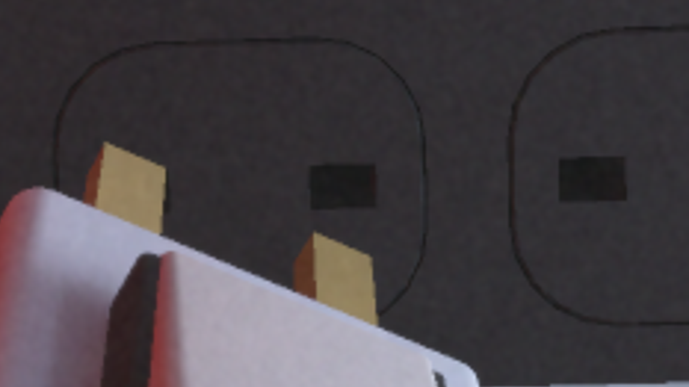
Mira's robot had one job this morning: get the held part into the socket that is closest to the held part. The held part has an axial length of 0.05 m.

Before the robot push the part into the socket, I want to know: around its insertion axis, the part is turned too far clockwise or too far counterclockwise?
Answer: Too far clockwise

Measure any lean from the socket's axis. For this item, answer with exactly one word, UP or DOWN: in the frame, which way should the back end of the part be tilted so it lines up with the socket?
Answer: UP
